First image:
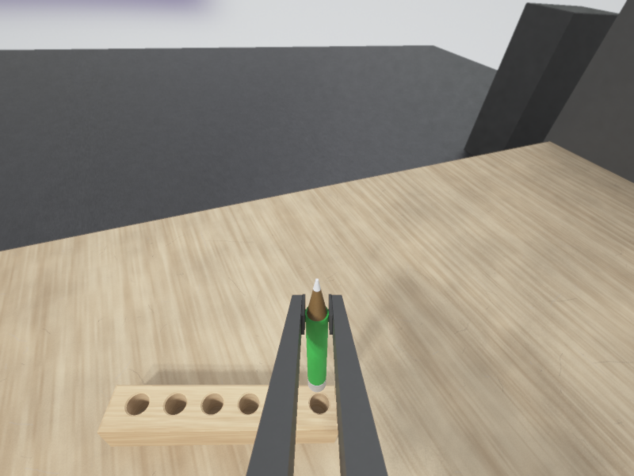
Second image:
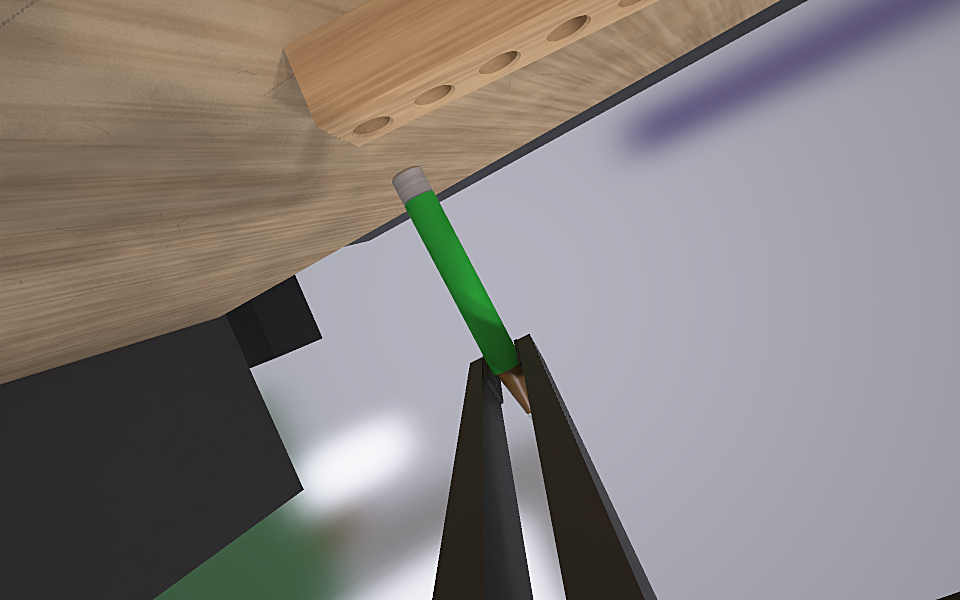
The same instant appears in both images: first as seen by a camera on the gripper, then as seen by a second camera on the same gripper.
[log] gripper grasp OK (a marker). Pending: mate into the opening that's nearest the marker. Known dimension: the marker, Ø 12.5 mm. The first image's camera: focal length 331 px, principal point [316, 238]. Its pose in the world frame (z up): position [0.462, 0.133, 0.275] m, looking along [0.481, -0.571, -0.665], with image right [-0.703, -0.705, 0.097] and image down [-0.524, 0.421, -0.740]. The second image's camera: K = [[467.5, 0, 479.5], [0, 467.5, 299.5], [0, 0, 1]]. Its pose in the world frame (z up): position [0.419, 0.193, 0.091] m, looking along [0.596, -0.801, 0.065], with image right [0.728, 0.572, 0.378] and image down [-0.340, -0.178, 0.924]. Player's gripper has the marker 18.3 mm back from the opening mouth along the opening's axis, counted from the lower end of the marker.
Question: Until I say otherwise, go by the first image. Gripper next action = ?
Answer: Tilt the marker's back end 5° right, pivoting on its leading end. Shift the marker 4.8 mm right and 4.4 mm toward the camera. Then slide it straight in.
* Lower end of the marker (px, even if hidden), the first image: [317, 383]
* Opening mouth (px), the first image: [319, 402]
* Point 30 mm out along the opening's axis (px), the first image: [324, 384]
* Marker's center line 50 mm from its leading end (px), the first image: [317, 345]
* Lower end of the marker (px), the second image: [405, 173]
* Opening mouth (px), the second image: [372, 127]
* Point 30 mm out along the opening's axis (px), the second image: [404, 204]
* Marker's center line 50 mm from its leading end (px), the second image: [467, 290]
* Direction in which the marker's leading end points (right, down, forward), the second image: [-0.46, -0.88, -0.05]
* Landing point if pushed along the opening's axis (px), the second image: [386, 127]
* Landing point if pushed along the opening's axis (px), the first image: [314, 394]
